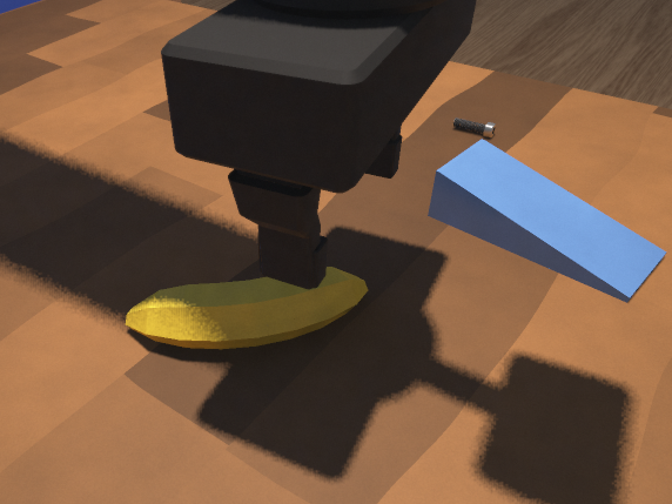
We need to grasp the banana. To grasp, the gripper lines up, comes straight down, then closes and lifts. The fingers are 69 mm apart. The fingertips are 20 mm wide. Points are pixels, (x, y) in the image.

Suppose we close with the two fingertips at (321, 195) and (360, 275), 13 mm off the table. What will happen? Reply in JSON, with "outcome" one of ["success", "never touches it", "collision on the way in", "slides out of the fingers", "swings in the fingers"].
{"outcome": "collision on the way in"}
